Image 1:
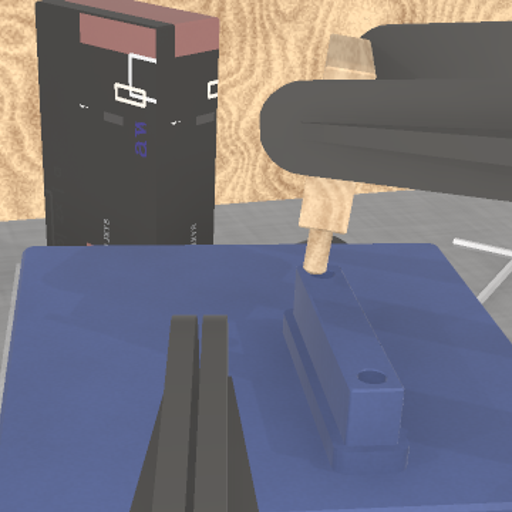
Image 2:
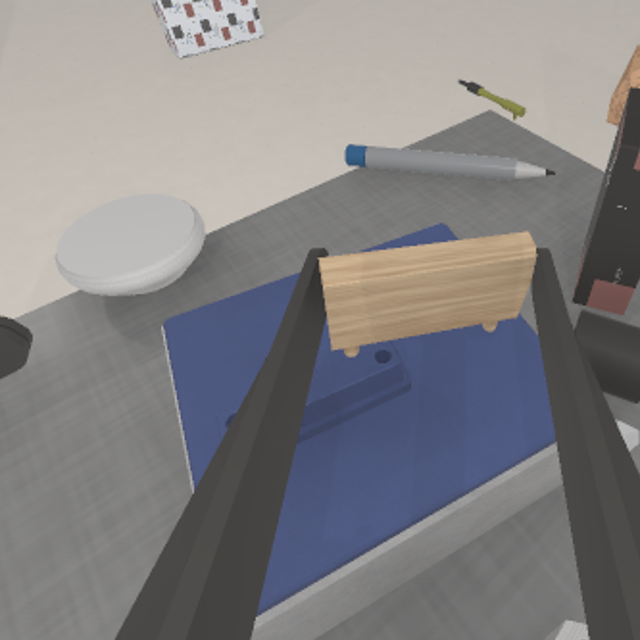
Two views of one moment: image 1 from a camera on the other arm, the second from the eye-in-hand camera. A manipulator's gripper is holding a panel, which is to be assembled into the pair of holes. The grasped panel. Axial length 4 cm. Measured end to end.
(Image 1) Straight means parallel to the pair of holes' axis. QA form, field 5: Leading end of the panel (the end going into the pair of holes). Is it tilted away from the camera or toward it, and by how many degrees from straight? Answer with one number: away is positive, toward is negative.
-5°
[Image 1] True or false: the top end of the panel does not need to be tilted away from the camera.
True
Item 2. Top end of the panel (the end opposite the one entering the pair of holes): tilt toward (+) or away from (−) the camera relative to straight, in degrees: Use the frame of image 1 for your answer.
-5°
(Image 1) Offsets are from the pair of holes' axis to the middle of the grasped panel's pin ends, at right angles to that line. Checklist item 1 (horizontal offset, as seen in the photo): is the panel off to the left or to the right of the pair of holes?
Left
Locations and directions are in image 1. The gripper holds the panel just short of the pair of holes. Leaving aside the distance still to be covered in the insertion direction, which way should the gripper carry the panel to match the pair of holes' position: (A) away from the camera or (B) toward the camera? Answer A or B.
B
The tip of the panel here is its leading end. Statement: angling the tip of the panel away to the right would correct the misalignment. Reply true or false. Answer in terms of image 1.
true
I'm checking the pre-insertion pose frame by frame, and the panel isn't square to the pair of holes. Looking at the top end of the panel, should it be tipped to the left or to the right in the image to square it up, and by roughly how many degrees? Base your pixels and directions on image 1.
To the left, about 5°
